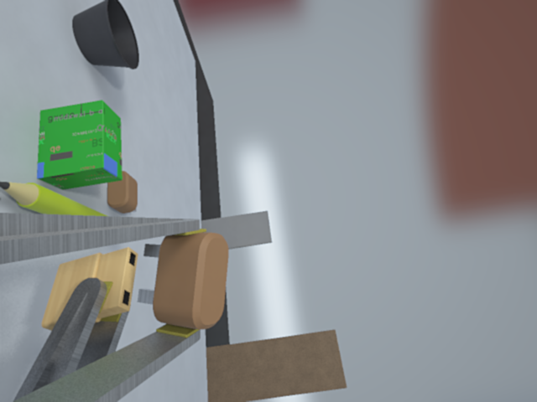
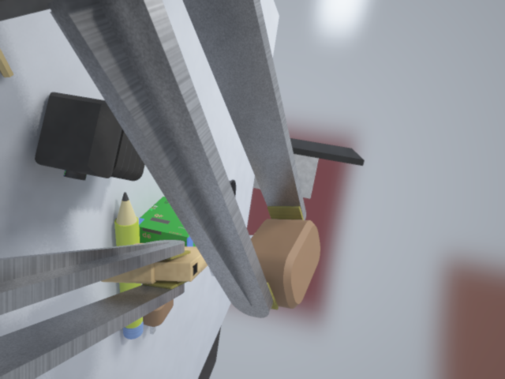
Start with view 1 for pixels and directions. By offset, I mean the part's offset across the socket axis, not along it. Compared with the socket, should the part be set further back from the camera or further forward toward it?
Further back
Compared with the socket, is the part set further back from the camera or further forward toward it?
Further forward
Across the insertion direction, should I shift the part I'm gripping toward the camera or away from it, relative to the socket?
I should shift it away from the camera.
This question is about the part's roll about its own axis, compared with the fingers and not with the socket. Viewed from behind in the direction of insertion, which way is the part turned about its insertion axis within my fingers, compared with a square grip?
Clockwise
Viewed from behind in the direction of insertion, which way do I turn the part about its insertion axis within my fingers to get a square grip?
Anticlockwise
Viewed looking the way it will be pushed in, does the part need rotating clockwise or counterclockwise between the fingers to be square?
counterclockwise
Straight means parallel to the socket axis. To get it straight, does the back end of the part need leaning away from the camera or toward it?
Away from the camera
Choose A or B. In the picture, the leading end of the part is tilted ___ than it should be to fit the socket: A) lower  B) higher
B
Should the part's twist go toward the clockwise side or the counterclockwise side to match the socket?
clockwise
